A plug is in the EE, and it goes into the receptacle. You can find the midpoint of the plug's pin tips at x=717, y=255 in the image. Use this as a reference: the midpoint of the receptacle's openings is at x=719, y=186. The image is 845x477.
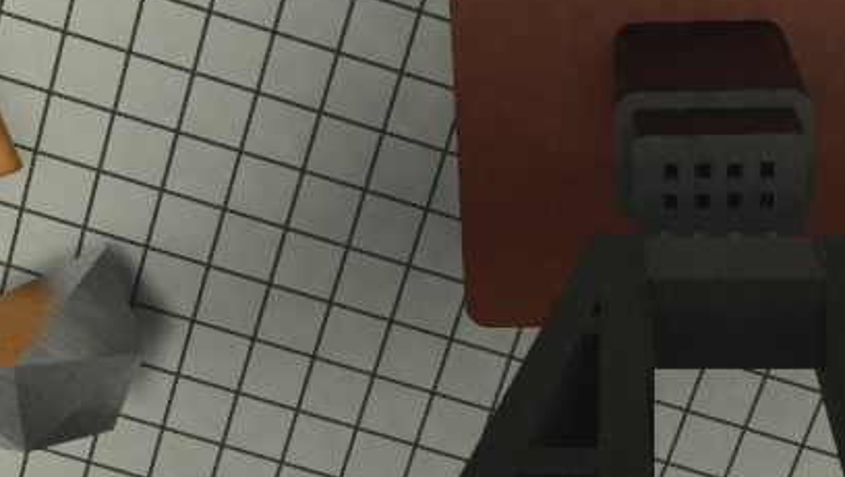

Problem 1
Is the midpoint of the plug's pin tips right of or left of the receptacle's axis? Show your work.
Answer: Leading end at x=717, y=255, receptacle at x=719, y=186
Gap along the axis ≈ 18.3 mm
Pushed straight in, it lands at x=707, y=191
Its miss has a component of 13.5 px left
Scale that way ≈ 9.17 px/mm
Offset = 13.5 / 9.17 = 1.5 mm
=> left

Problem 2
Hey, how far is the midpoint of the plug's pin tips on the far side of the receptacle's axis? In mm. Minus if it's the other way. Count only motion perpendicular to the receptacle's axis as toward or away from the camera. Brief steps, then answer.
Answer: Leading end at x=717, y=255, receptacle at x=719, y=186
Gap along the axis ≈ 18.3 mm
Pushed straight in, it lands at x=707, y=191
Its miss has a component of 3.4 px away from the camera
Scale that way ≈ 8.62 px/mm
Offset = 3.4 / 8.62 = 0.4 mm
=> 0.4

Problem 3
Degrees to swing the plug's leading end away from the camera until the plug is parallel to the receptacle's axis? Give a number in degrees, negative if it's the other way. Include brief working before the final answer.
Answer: If it were straight, the plug would be seen about 22° from end-on
It's seen about 14° from end-on
Its rear end leans 22 - 14 = 8° towards the camera, so its leading end points away from the camera
=> -8

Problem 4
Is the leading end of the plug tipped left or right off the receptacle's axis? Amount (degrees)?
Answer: left, 2 degrees

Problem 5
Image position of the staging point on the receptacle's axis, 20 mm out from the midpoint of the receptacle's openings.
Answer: x=733, y=255

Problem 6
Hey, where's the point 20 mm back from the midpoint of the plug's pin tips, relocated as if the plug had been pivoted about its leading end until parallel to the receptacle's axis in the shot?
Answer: x=732, y=341
